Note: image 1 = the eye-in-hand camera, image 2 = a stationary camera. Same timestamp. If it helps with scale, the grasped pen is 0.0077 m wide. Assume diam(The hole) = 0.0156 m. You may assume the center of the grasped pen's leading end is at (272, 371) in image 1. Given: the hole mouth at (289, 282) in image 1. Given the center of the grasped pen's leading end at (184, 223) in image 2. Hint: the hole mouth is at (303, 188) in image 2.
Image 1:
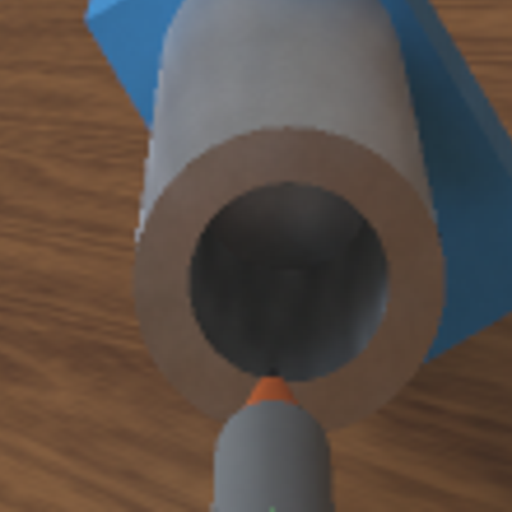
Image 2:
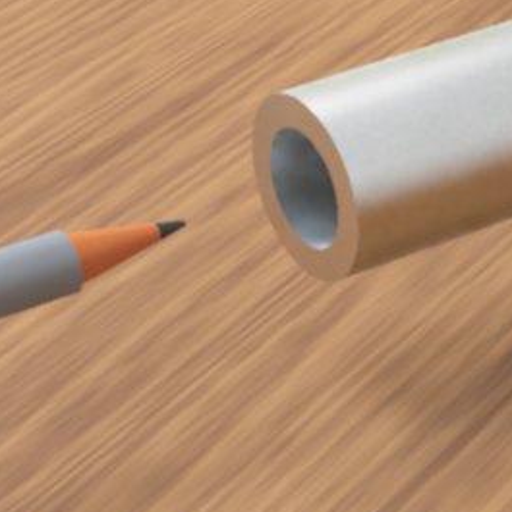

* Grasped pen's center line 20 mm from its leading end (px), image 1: (273, 483)
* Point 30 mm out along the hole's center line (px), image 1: (294, 431)
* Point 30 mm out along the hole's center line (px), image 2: (85, 261)
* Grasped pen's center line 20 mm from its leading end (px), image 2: (34, 272)
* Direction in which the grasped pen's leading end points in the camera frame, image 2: [0.80, -0.30, 0.51]
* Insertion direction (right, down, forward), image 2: [0.80, -0.30, 0.51]
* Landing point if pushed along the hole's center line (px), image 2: (295, 185)
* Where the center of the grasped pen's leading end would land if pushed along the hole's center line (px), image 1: (270, 297)
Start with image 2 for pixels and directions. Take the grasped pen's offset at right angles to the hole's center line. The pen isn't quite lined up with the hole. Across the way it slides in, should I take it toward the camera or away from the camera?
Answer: toward
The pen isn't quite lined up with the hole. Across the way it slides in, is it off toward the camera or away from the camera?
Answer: away
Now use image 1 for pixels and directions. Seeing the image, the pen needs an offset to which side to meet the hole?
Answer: The right
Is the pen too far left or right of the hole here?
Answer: left
